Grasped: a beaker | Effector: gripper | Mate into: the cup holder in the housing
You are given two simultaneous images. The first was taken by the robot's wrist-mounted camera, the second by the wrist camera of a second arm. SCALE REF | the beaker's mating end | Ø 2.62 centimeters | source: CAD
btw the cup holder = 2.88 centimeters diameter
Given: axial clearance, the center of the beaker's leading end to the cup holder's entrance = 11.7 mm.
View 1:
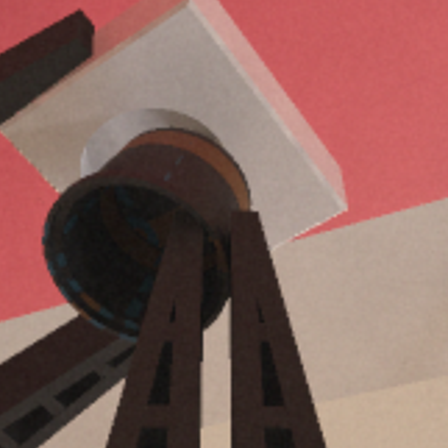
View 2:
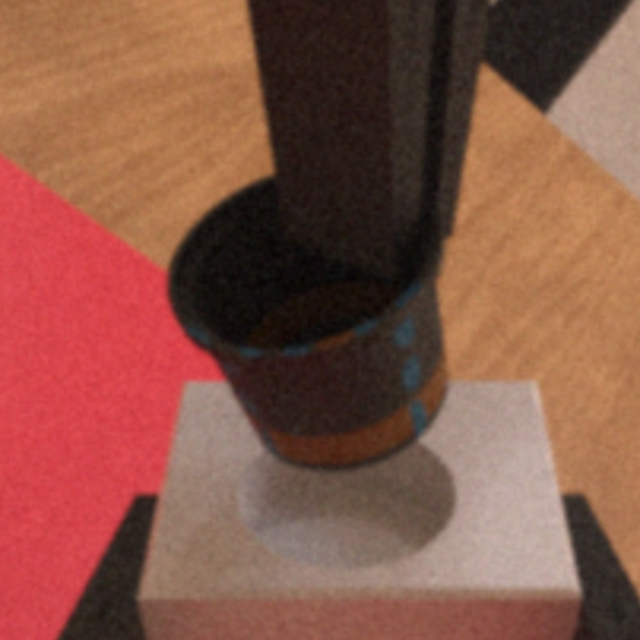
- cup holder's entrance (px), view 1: (155, 175)
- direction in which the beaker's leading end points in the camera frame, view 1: [0.30, -0.51, 0.80]
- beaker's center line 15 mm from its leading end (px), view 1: (151, 237)
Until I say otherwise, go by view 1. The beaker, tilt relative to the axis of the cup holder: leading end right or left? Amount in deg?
17° right
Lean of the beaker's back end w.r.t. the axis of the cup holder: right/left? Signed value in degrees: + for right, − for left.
-17
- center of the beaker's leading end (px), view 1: (180, 194)
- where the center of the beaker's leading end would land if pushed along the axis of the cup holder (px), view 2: (348, 461)
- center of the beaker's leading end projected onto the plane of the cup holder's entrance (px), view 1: (182, 159)
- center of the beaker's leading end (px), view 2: (348, 391)
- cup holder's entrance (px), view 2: (347, 491)
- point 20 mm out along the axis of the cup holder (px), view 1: (149, 237)
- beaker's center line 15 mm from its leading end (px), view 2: (319, 306)
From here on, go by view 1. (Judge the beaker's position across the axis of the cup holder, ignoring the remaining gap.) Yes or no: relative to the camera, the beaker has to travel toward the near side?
No
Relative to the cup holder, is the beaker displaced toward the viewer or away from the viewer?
Toward the viewer
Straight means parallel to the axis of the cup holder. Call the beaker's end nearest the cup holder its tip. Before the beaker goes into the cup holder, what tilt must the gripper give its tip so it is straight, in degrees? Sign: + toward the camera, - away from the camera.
+2°
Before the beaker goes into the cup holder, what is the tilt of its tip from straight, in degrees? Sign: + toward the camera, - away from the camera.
-2°
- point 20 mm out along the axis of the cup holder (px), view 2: (345, 365)
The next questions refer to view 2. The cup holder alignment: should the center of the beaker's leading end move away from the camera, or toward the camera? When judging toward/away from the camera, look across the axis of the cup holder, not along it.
toward
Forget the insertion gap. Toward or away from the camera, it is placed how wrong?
Too far away from the camera
